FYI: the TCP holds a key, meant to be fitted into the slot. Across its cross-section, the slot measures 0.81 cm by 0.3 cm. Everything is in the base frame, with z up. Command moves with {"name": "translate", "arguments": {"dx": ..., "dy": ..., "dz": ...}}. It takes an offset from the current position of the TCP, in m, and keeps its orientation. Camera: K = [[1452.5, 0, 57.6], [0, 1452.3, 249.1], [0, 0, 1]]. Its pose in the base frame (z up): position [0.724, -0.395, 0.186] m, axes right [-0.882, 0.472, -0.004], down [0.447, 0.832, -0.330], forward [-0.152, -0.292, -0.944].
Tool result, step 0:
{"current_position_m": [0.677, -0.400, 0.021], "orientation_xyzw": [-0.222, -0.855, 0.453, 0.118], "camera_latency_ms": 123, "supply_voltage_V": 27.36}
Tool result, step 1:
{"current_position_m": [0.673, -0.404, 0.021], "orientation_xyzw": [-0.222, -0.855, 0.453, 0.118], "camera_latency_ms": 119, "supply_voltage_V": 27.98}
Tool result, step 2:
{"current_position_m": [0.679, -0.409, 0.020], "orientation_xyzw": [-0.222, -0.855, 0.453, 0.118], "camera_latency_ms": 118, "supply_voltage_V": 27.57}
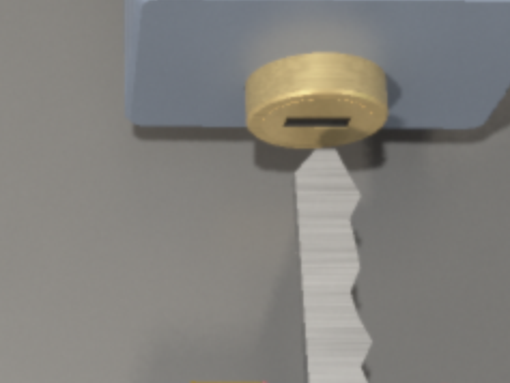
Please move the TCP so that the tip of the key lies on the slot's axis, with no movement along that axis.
{"name": "translate", "arguments": {"dx": 0.000, "dy": 0.000, "dz": -0.002}}
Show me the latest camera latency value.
118 ms
